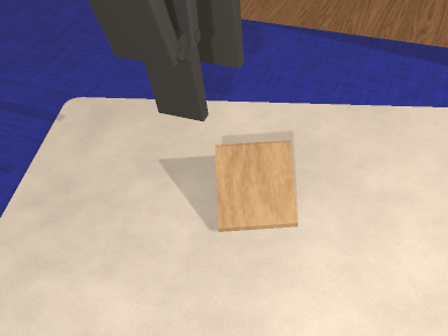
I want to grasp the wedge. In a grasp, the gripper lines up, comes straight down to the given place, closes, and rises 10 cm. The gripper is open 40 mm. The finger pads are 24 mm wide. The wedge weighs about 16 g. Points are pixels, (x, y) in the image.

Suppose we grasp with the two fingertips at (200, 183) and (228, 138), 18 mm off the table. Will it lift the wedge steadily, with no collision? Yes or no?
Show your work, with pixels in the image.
Way in: clear.
The fingers overlap it by 4 mm from their tips.
They meet a corner or a slope.
That's too steep for friction to hold.
Answer: No
